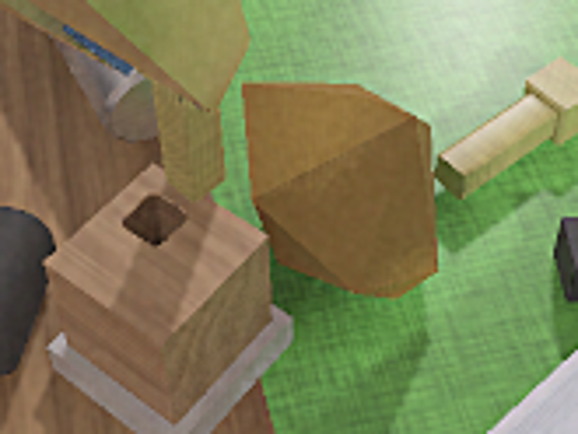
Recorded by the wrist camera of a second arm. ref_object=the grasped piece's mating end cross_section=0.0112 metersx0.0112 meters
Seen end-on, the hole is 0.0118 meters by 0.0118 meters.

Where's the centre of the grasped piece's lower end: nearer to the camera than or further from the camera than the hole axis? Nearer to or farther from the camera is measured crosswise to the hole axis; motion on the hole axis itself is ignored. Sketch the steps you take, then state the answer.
Tip at (196, 177), hole at (154, 218)
Gap along the axis ≈ 0.9 mm
Pushed straight in, it lands at (196, 180)
Its miss has a component of 32.0 px further from the camera
Scale that way ≈ 3.32 px/mm
Offset = 32.0 / 3.32 = 9.6 mm
Answer: further

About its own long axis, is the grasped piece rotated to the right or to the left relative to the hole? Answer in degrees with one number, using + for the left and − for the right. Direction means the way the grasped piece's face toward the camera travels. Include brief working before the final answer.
Across its tip, its midline runs from (178, 191) to (213, 165)
Matched to the hole, that would run from (180, 192) to (211, 163)
So it's rolled about 7° to the left
Answer: 7
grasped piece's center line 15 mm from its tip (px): (190, 136)
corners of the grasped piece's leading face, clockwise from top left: (163, 178), (197, 152), (229, 177), (194, 204)
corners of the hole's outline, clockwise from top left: (118, 222), (152, 191), (190, 215), (156, 247)
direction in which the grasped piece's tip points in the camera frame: [0.04, 0.71, 0.70]
